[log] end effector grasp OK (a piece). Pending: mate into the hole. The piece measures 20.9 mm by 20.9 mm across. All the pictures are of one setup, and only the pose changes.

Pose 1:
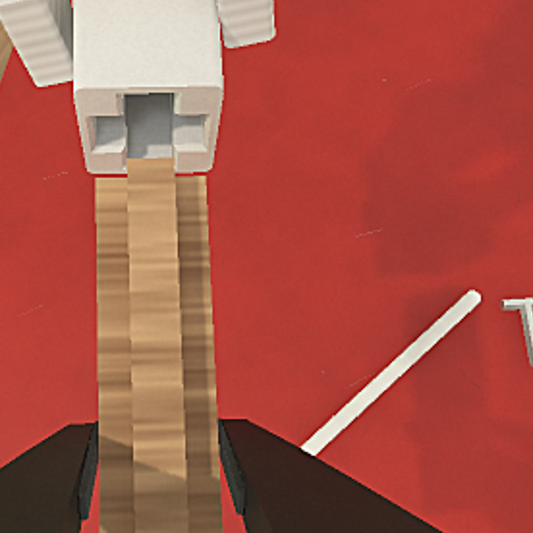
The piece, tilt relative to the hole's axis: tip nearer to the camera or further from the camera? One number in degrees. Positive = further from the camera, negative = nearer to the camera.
0
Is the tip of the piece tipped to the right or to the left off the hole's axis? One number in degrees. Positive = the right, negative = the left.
0
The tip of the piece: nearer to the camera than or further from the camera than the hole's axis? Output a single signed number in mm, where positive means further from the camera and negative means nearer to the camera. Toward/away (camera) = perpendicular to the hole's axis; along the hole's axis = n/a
0.0
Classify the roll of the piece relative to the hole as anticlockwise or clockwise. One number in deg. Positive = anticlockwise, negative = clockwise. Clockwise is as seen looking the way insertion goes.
0
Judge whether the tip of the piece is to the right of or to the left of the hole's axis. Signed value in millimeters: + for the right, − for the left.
0.0
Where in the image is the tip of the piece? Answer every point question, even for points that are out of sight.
(150, 189)
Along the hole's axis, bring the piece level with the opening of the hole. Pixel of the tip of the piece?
(149, 134)

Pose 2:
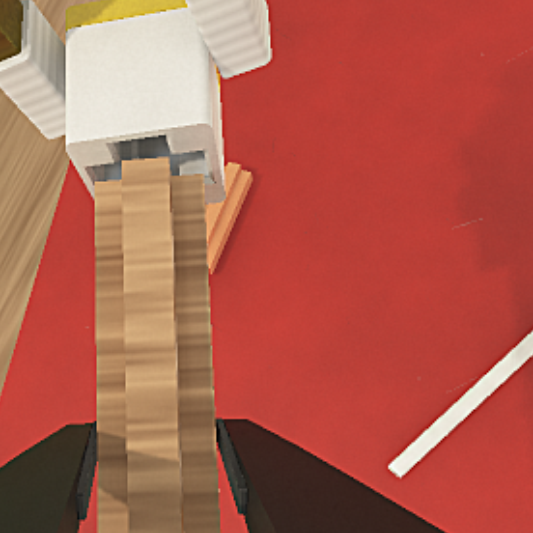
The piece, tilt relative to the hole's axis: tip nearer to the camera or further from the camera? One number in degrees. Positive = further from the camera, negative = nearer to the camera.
0
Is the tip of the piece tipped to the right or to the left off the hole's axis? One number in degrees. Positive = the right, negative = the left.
0
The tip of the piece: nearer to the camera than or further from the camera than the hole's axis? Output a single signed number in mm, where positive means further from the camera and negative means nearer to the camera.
-0.6
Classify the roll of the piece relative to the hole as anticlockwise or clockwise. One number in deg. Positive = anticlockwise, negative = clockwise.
-6
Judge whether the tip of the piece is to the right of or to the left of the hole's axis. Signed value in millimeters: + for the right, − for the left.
-0.1
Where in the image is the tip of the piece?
(151, 189)
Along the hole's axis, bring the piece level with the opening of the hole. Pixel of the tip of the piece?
(150, 173)

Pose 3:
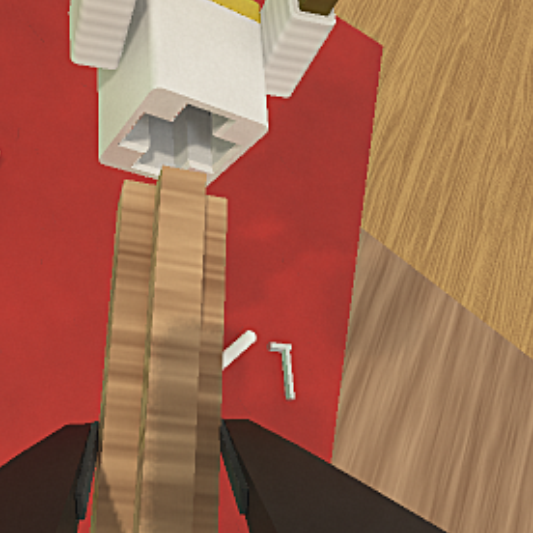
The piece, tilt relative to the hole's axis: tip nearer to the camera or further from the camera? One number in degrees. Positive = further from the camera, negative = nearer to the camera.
+6
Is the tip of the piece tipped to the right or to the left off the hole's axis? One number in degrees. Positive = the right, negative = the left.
+5
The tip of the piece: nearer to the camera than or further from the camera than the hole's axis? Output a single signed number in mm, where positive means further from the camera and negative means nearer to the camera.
-3.1
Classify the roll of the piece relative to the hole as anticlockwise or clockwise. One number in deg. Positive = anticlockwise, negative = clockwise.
+17
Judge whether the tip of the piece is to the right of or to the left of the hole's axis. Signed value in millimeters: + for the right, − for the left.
-2.4
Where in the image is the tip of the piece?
(171, 201)
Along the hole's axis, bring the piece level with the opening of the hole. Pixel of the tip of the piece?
(169, 137)

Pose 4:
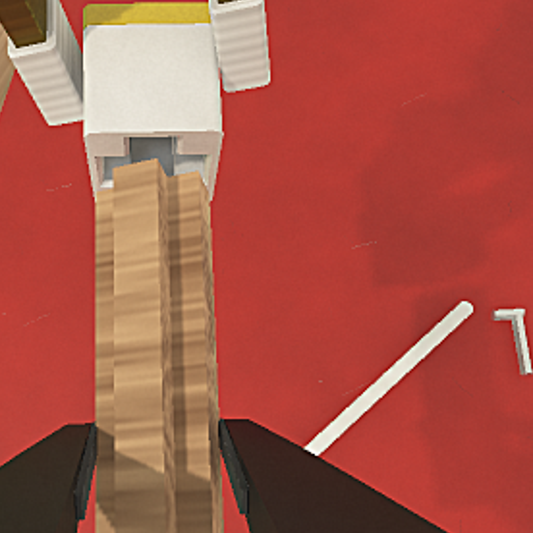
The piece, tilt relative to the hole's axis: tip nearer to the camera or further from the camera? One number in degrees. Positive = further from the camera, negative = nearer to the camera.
+2
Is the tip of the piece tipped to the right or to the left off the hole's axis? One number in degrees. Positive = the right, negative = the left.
+1
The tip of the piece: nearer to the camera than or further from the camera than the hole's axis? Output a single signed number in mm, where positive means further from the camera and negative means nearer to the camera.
-8.6
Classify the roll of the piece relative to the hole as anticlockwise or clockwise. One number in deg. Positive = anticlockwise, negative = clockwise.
+19
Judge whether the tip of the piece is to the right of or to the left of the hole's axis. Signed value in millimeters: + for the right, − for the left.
-0.2
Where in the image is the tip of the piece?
(153, 193)
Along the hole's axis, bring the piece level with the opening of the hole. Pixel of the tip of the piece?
(151, 147)

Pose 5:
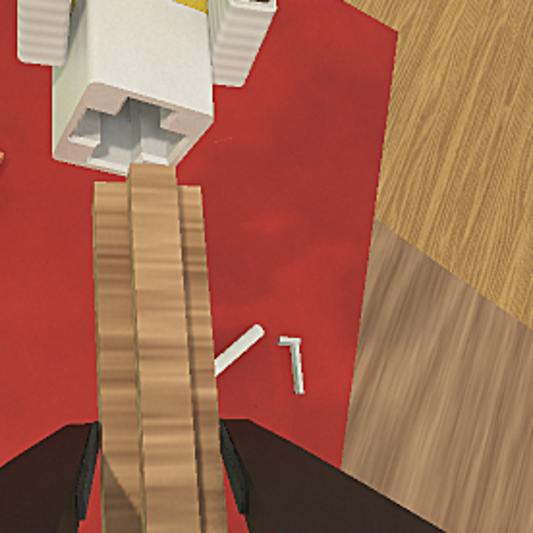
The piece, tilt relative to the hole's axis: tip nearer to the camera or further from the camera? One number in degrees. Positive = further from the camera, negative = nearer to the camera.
+4
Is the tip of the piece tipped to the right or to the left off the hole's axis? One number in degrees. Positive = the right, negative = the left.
-1
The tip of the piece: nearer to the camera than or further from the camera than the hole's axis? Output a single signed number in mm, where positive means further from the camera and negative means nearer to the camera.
-5.7
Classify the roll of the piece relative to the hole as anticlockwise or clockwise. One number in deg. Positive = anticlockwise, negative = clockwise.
+17
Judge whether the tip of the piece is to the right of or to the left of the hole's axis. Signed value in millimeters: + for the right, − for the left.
+2.9
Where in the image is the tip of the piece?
(145, 196)
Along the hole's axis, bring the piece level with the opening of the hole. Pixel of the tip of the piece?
(143, 121)
